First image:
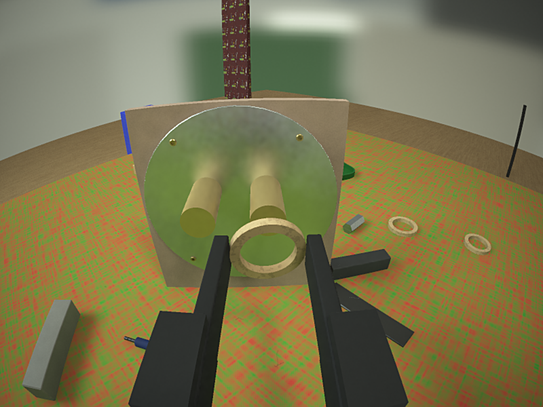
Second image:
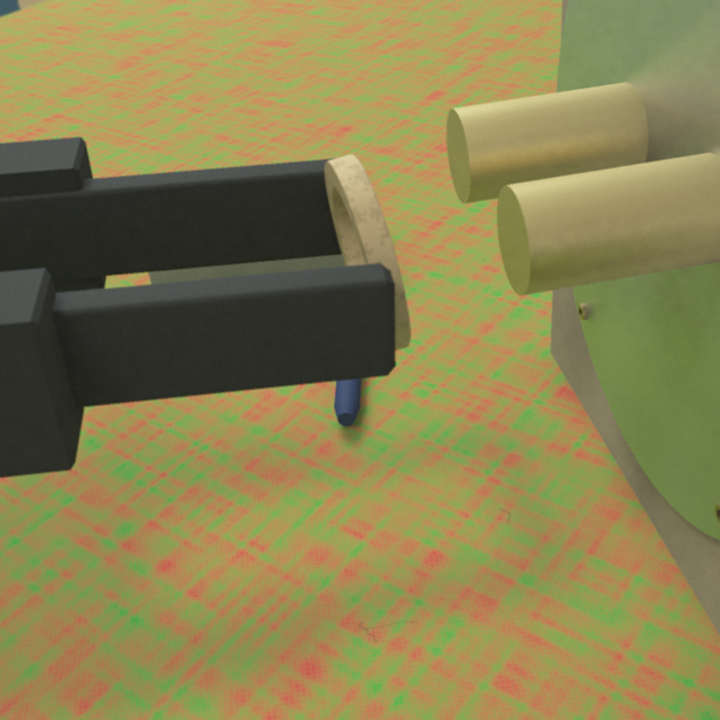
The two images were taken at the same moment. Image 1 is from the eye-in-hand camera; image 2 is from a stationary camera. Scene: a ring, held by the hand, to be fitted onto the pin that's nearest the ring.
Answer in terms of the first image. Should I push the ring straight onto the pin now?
No. Swing the ring's tail end 4° left and 6° towards the camera, pivoting on its leading end. Then guide it straight on.
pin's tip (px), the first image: (268, 221)
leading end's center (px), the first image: (267, 247)
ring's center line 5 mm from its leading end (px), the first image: (268, 253)
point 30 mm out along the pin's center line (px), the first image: (270, 250)
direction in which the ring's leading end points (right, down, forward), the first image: [-0.12, -0.58, 0.81]
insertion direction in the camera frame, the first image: [-0.05, -0.49, 0.87]
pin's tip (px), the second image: (512, 241)
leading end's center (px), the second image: (379, 251)
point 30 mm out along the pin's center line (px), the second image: (377, 263)
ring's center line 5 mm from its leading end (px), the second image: (356, 258)
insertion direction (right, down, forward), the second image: [0.98, -0.17, 0.09]
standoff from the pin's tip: 29.3 mm
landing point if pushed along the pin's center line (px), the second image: (510, 230)
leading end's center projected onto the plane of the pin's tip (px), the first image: (265, 219)
